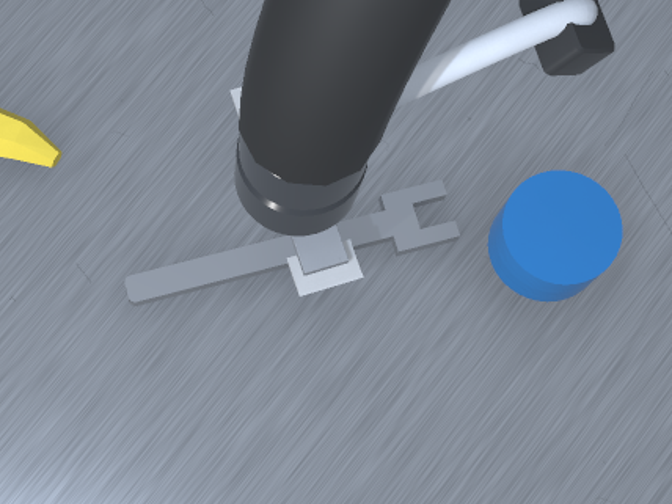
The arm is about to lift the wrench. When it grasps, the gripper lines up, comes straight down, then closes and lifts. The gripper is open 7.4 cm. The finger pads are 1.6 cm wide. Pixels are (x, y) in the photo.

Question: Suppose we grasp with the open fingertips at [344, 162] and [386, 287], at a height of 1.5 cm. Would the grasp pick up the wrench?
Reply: No
